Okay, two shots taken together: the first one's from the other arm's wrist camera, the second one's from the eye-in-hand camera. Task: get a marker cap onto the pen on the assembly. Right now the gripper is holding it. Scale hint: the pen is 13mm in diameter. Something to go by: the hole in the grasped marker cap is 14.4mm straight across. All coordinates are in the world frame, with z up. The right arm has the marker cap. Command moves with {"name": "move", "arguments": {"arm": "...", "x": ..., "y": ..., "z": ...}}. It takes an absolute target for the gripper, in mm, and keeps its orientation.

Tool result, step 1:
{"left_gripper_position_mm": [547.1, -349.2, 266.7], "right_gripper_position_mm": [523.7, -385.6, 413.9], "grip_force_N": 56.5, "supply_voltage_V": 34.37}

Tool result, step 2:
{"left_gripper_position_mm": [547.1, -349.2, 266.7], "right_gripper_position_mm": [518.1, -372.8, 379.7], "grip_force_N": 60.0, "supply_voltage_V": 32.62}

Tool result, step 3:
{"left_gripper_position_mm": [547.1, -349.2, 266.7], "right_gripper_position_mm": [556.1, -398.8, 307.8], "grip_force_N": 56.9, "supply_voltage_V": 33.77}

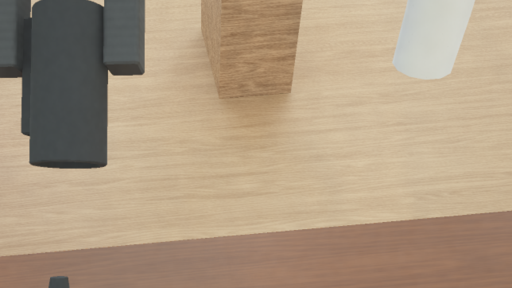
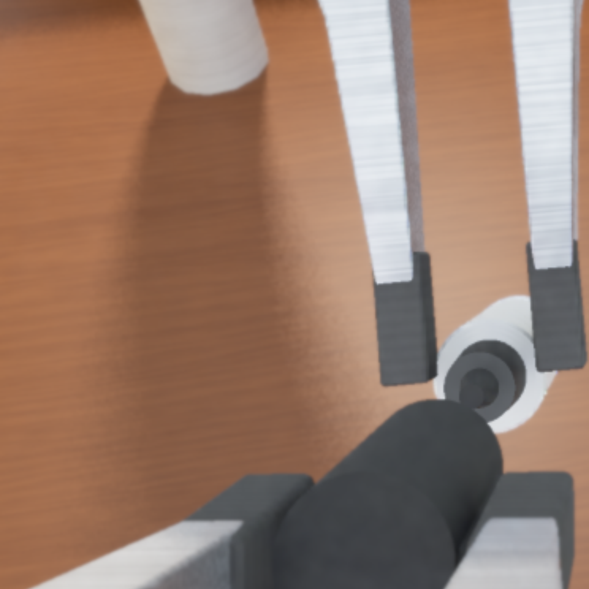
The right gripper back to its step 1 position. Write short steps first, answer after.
Now at [556.1, -398.8, 307.8]
Move by [-32.4, 13.2, 106.1]
x: 556.1 - 32.4 = 523.7
y: -398.8 + 13.2 = -385.6
z: 307.8 + 106.1 = 413.9
So: {"name": "move", "arguments": {"arm": "right", "x": 523.7, "y": -385.6, "z": 413.9}}
